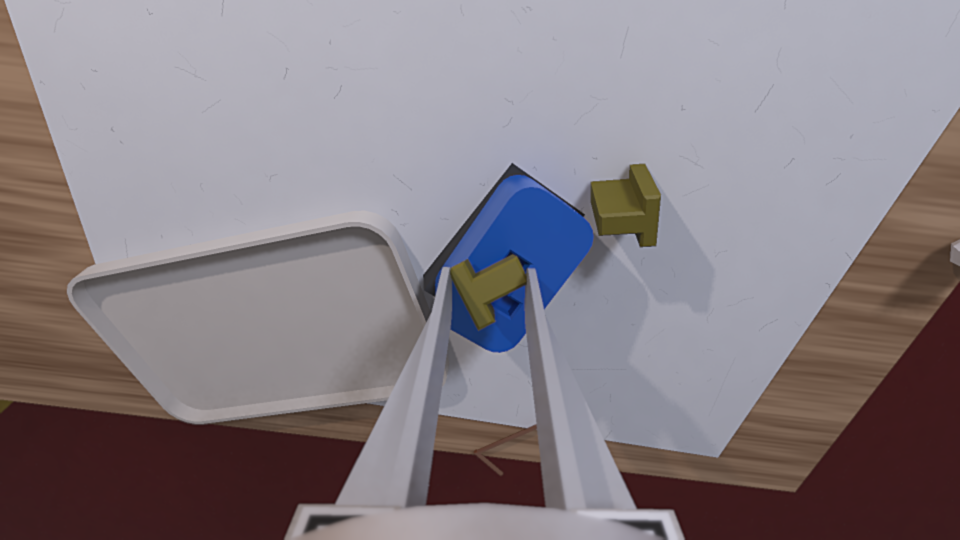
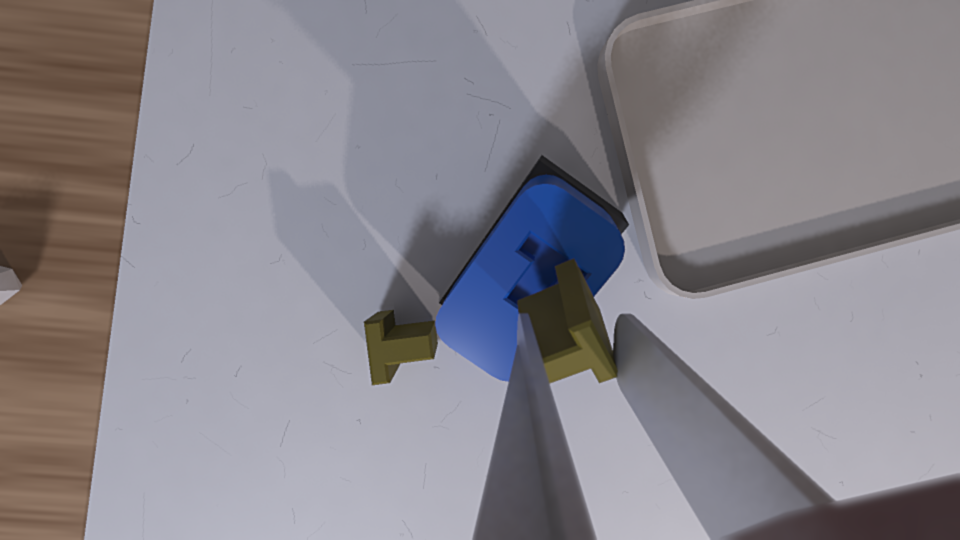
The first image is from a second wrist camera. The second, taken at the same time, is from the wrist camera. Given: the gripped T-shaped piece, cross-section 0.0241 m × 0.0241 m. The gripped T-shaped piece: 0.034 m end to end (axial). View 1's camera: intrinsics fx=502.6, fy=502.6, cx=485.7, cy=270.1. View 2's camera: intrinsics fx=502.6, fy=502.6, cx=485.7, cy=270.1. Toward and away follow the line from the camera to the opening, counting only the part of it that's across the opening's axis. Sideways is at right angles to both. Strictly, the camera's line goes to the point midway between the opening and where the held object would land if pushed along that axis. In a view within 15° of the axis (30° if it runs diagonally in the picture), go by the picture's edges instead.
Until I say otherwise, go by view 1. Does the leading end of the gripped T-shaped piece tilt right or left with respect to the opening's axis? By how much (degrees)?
right, 1°
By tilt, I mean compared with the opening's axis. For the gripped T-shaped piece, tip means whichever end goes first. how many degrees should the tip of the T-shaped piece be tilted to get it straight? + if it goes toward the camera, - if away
+18°
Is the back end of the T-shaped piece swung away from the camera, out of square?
No
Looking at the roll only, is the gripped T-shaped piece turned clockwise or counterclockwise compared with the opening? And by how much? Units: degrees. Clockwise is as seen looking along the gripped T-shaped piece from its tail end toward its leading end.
clockwise, 29°
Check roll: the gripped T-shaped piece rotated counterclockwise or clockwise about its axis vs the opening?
clockwise
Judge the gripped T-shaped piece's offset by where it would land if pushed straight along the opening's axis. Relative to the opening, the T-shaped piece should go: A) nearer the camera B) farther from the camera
B
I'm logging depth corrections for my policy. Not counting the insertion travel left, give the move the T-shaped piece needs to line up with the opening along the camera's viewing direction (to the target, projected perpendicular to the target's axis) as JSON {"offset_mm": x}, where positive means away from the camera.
{"offset_mm": 5.5}
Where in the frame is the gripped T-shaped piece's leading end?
(492,278)
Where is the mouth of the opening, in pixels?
(504,281)
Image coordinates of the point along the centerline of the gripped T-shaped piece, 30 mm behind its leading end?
(492,284)
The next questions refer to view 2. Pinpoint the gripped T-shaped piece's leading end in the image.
(554,296)
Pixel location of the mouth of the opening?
(538,281)
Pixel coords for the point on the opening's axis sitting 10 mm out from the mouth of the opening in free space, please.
(537,290)
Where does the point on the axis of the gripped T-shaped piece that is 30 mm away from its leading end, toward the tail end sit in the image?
(566,355)
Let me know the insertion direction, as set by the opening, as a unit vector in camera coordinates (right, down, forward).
[0.12, -0.28, 0.95]
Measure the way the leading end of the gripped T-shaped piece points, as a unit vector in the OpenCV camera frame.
[0.00, -0.55, 0.84]
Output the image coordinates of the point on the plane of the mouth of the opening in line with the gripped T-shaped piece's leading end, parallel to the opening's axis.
(554,291)
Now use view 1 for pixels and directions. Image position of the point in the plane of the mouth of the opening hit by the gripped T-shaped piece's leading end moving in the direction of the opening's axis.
(490,274)
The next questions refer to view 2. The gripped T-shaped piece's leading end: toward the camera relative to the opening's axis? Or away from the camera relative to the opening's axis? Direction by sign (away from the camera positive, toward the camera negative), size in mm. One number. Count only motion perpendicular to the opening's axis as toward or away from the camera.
3.7
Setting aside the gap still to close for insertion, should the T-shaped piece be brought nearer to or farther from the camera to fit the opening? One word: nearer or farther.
nearer
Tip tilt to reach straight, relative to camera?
17° away from the camera.
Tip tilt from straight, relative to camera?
17° toward the camera.
